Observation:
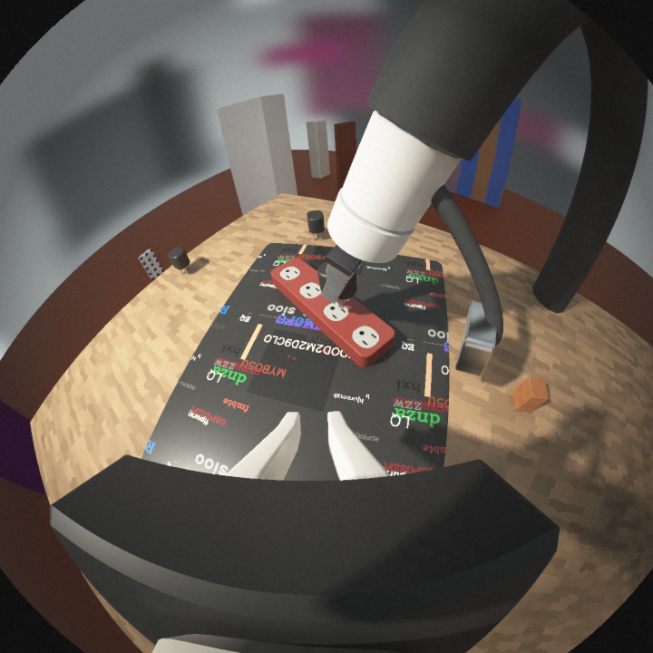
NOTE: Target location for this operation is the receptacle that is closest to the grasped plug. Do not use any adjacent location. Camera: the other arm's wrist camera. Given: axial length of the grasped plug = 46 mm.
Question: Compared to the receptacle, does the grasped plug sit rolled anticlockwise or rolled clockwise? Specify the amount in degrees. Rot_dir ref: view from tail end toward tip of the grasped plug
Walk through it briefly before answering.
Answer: Across its tip, its midline runs from (333, 300) to (346, 304)
Matched to the receptacle, that would run from (335, 298) to (345, 306)
So it's rolled about 21° anticlockwise
Answer: anticlockwise, 21 deg
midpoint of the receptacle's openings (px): (336, 311)
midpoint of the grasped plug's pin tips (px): (339, 302)
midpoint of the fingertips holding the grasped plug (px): (336, 288)
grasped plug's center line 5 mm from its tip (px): (339, 299)
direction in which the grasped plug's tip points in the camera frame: [0.11, 0.62, 0.77]
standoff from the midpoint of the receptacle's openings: 10.8 mm
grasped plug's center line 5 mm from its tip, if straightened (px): (339, 299)
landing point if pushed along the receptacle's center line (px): (340, 309)
